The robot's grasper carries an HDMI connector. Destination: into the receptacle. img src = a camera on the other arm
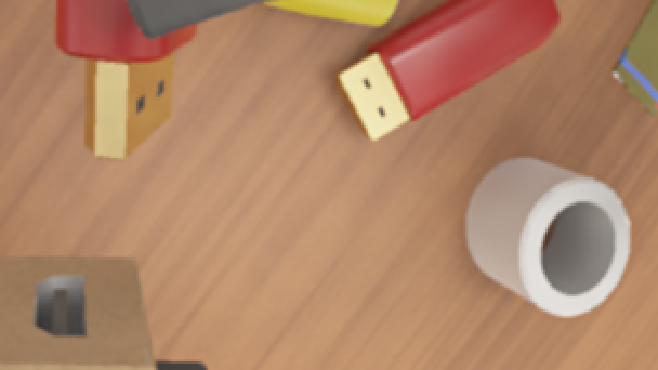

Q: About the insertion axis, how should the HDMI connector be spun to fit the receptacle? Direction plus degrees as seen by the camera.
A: CCW 22.2°
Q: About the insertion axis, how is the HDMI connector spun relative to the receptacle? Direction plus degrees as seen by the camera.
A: CW 22.2°
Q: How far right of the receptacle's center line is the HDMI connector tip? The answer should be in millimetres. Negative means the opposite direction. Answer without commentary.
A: +5.8
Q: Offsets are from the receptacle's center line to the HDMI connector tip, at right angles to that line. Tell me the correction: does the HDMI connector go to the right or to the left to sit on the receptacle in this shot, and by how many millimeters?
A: To the left, 5.8 millimeters
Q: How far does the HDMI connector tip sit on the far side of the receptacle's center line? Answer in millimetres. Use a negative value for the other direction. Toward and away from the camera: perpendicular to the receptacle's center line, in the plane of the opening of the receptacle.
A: +1.9
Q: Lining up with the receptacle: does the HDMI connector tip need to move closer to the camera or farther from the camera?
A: closer
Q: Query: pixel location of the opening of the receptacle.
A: (60, 303)
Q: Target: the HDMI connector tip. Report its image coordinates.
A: (126, 136)
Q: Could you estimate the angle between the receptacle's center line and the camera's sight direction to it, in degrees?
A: 65.7
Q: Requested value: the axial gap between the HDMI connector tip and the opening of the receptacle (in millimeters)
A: 16.7
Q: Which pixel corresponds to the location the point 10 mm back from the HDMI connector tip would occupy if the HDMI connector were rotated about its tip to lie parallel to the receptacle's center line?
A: (129, 31)
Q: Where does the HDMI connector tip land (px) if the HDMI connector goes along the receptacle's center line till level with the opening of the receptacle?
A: (119, 298)
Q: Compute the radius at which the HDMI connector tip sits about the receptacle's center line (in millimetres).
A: 6.1
